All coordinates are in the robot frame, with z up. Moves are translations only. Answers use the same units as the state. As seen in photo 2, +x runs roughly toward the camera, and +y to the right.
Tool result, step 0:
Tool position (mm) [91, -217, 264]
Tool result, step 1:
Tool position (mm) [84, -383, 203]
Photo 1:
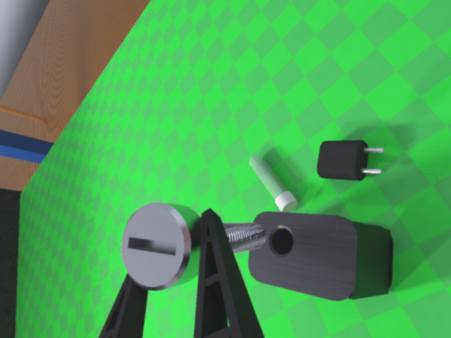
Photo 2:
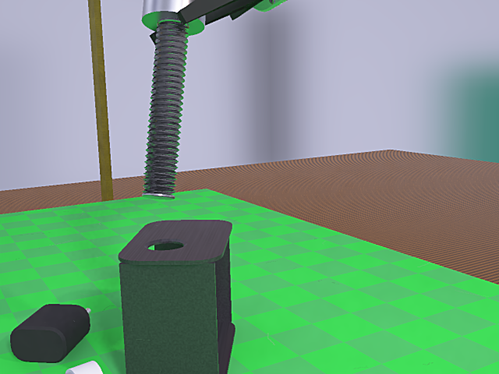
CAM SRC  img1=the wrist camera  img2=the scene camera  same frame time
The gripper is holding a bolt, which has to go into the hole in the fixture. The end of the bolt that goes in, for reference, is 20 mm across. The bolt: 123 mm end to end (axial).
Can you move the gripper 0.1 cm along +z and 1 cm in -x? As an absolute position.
[74, -383, 204]
